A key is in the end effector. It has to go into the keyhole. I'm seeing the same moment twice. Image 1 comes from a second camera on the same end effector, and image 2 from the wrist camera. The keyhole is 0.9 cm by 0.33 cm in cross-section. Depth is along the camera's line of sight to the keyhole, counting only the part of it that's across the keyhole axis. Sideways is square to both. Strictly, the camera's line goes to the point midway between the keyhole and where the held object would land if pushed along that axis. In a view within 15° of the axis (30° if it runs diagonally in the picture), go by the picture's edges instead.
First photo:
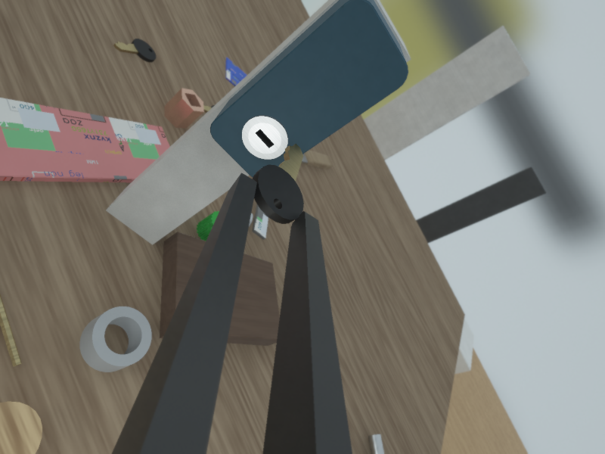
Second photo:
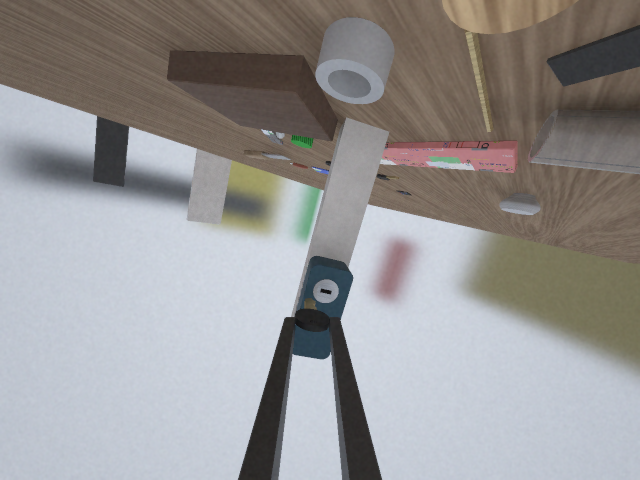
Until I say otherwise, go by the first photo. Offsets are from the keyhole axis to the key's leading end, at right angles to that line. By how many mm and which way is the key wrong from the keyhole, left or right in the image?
13.7 mm right
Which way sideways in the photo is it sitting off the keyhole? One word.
right
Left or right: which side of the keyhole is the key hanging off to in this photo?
right
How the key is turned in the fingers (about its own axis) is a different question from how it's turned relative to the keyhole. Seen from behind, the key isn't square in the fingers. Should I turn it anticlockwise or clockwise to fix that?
anticlockwise
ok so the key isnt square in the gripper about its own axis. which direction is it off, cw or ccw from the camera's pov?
cw
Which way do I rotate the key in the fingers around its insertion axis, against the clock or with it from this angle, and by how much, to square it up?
Against the clock, 9.5°
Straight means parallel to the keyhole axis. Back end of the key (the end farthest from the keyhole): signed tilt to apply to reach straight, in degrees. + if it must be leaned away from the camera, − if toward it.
-5.8°
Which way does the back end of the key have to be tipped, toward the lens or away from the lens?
Toward the lens
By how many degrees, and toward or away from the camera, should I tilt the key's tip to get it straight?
5.8 degrees, away from the camera.
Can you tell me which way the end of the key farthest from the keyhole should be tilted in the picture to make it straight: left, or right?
Right
